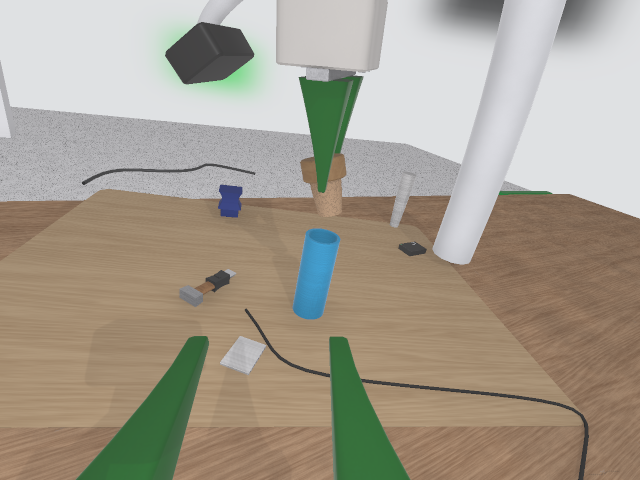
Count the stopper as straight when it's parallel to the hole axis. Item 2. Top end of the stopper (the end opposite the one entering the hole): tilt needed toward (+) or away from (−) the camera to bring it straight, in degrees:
4°
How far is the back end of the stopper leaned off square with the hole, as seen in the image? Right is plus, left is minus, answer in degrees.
-19°
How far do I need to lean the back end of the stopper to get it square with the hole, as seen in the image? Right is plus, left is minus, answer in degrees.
19°
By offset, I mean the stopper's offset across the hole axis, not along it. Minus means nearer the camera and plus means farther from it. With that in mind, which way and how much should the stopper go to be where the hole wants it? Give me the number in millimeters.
+4.9 mm
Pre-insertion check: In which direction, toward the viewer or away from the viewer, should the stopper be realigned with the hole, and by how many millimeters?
Away from the viewer, 4.9 mm
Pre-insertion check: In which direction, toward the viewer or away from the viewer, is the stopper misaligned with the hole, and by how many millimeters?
Toward the viewer, 4.9 mm
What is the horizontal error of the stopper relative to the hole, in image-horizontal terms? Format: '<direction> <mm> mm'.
right 2.0 mm
